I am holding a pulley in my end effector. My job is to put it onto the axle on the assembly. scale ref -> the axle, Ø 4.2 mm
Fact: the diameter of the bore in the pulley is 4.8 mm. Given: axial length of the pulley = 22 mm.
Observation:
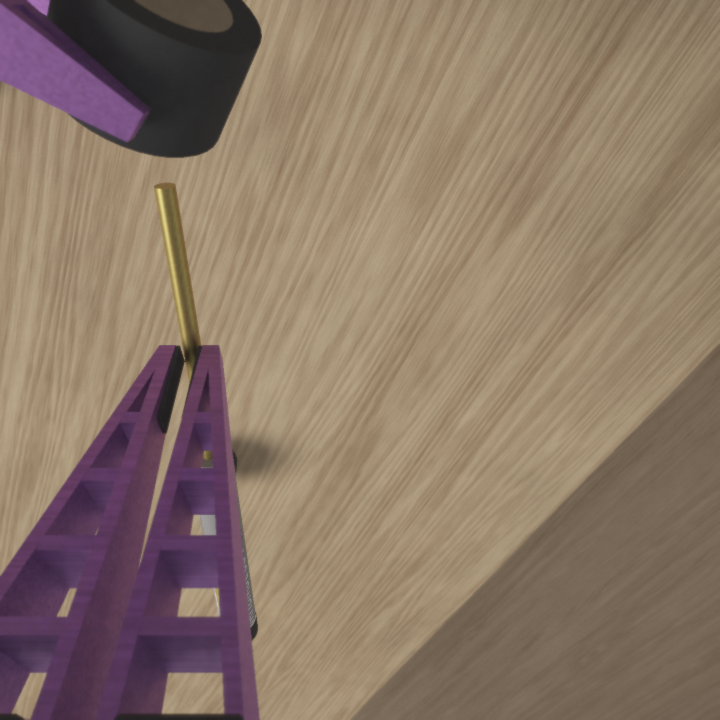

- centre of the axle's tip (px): (164,185)
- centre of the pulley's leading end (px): (134,100)
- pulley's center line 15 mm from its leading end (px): (157,25)
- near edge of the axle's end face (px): (165,188)
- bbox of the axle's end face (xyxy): [153, 182, 175, 189]
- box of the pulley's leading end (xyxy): [37, 43, 218, 160]
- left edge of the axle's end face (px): (153,186)
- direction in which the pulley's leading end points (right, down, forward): [-0.50, 0.58, 0.64]
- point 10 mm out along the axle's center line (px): (155,133)
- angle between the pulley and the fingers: 83°
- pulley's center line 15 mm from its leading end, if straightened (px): (117,8)
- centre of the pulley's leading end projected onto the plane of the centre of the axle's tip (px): (149,184)
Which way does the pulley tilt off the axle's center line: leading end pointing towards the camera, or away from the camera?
away
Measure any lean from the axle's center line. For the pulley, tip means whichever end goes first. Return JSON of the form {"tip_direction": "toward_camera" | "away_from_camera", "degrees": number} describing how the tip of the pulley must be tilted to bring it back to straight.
{"tip_direction": "toward_camera", "degrees": 24}
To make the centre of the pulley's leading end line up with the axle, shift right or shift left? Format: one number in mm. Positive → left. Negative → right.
-3
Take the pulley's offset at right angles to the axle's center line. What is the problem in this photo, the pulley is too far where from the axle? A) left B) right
A
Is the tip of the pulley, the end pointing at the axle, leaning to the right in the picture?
No
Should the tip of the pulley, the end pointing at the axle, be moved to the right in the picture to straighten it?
Yes
